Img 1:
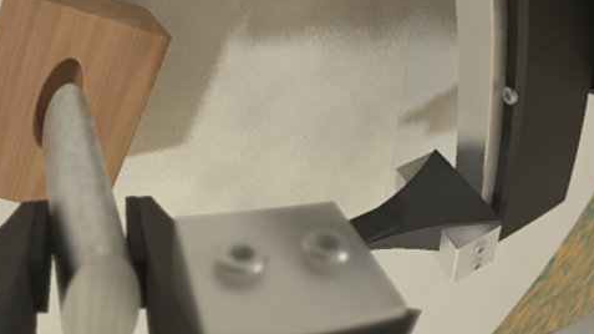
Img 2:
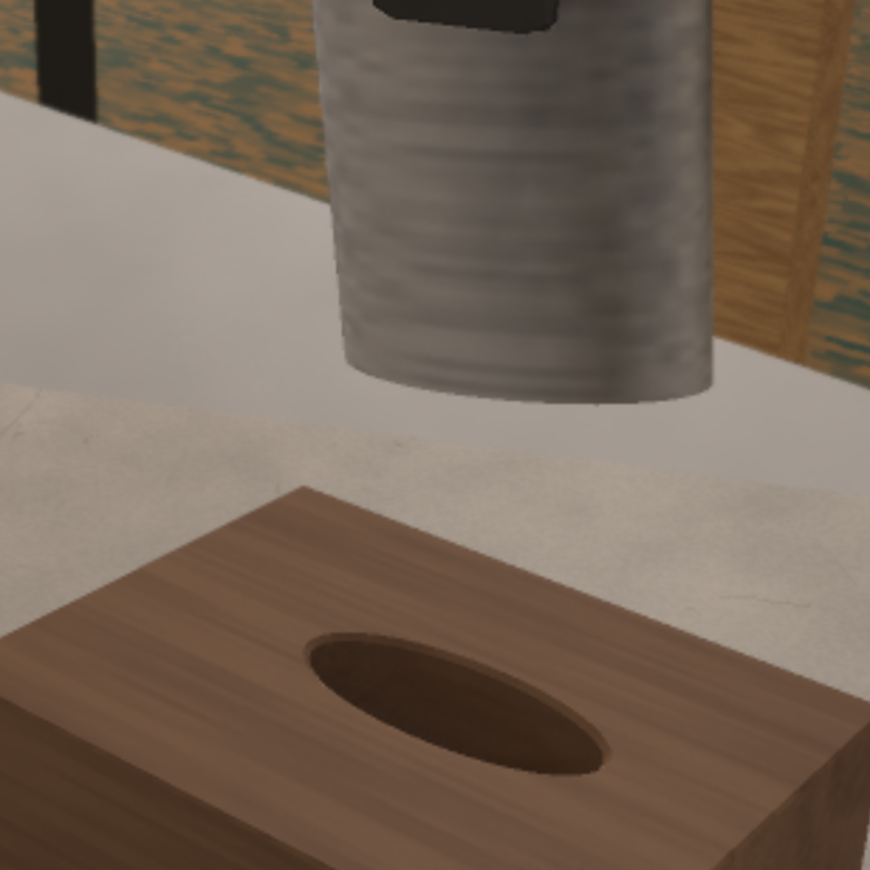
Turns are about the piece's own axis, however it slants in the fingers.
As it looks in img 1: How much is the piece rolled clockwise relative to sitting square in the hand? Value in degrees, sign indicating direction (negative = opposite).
6
